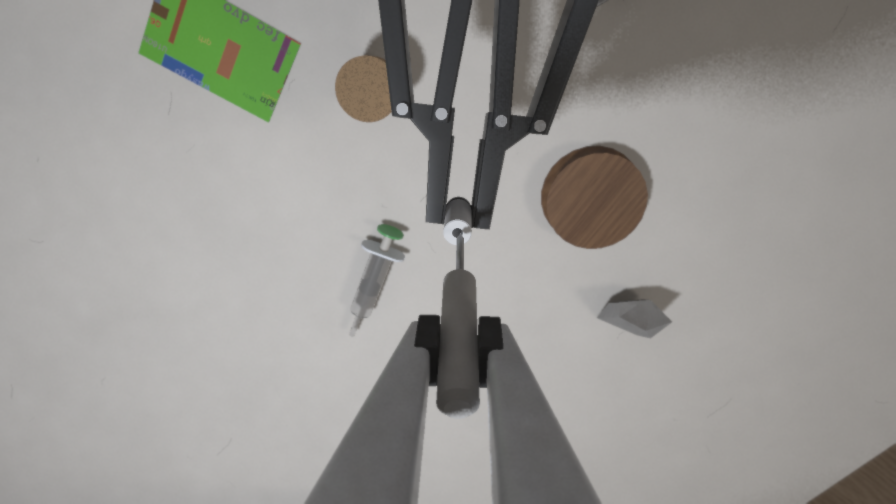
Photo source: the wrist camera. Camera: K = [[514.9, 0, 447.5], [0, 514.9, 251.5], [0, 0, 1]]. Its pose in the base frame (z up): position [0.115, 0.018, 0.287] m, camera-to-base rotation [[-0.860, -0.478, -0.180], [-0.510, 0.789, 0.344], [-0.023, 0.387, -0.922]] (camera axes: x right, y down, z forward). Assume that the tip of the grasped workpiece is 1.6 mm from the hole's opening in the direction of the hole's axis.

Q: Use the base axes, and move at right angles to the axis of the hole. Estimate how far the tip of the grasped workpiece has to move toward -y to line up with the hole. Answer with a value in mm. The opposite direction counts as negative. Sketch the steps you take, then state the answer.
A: Move to the right ≈ -1.1 mm, along [-0.87, -0.49, 0.01]
Move further from the camera ≈ 0.7 mm, along [-0.49, 0.87, -0.07]
y: -1.1 × -0.49 + 0.7 × 0.87 = 1.1 mm
Answer: -1.1
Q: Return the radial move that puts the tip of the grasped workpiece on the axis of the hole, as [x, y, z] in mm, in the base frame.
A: [0.6, 1.1, -0.1]
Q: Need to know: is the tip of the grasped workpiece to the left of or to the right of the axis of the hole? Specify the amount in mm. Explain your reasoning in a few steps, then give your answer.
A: Tip at [460, 233], hole at [457, 233]
Gap along the axis ≈ 1.6 mm
Pushed straight in, it lands at [460, 231]
Its miss has a component of 2.8 px to the right
Scale that way ≈ 2.56 px/mm
Offset = 2.8 / 2.56 = 1.1 mm
Answer: 1.1 mm right
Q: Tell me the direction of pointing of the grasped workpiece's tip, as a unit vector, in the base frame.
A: [0.08, -0.15, -0.98]
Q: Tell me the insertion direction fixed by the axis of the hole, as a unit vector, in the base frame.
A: [0.03, -0.07, -1.00]
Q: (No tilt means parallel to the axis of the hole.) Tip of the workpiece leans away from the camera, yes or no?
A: No
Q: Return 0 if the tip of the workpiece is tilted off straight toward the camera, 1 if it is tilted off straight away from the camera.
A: 0
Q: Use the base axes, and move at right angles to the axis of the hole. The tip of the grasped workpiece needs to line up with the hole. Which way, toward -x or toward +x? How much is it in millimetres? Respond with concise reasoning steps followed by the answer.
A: Move to the right ≈ -1.1 mm, along [-0.87, -0.49, 0.01]
Move further from the camera ≈ 0.7 mm, along [-0.49, 0.87, -0.07]
x: -1.1 × -0.87 + 0.7 × -0.49 = 0.6 mm
Answer: 0.6 mm +x
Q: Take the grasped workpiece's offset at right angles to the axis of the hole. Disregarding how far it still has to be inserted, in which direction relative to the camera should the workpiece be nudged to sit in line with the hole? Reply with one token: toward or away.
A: away
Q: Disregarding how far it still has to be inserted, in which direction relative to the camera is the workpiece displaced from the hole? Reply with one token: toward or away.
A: toward
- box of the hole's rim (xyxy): [452, 228, 463, 237]
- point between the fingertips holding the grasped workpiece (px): [459, 334]
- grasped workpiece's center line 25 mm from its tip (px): [459, 270]
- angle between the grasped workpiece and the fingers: 7 degrees
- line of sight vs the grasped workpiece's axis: 31 degrees
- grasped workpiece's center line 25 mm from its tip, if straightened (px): [459, 263]
